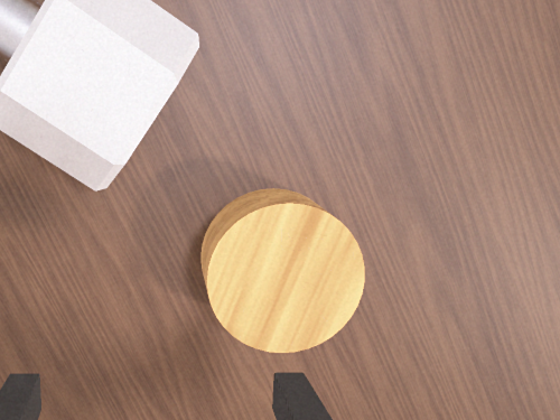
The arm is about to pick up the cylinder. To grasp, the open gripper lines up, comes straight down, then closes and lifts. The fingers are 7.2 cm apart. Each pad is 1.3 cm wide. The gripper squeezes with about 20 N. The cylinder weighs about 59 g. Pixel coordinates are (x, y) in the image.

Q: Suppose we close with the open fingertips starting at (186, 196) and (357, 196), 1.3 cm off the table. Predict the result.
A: A finger catches its edge, and pushes it aside.
